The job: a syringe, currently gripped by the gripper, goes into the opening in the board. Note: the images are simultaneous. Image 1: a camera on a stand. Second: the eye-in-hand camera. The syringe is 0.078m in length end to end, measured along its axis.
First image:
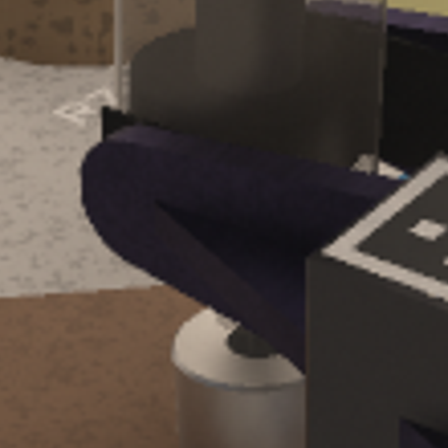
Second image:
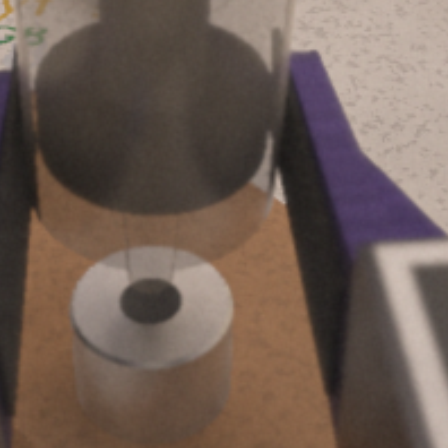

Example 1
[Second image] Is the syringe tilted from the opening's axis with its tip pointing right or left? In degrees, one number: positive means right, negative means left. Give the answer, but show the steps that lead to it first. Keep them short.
Tip at (150, 276)
20 mm back along its center line: (152, 118)
If it were straight, that would be at (144, 108)
The difference has a component of 8.1 px right
At about 11.48 px/mm, that's 8.1 / 11.48 = 0.7 mm
Its tail end leans asin(0.7 / 20) = 2° that way, so its tip points left
Answer: -2
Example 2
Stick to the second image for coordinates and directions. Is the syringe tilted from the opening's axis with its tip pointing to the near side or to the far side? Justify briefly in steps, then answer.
Tip at (150, 276)
20 mm back along its center line: (152, 118)
If it were straight, that would be at (144, 108)
The difference has a component of 9.4 px to the near side
At about 6.66 px/mm, that's 9.4 / 6.66 = 1.4 mm
Its tail end leans asin(1.4 / 20) = 4° that way, so its tip points to the far side
Answer: far side
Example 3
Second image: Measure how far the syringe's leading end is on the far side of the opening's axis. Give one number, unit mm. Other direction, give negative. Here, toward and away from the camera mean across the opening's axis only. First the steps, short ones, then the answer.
The second image: tip at (150, 276), opening at (150, 300)
The first image: tip at (243, 320), opening at (260, 339)
Let g be the gap along the axis, d the offset away from the second image's camera, and s the offset to the right in the second image
s ≈ 0.0 mm
In the second image it looks 2.3 mm out along the axis: 0.7 g + 0.72 d = 2.3
In the first image it looks -1.4 mm across the axis (right is positive): -0.79 d + 0.62 s = -1.4
Solving: g = 1.5 mm, d = 1.8 mm
Answer: 1.8
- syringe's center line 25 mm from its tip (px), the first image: (249, 62)
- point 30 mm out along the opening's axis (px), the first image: (240, 26)
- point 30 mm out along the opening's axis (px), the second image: (141, 35)
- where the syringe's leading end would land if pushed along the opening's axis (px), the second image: (150, 286)
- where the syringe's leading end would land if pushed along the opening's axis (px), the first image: (244, 333)
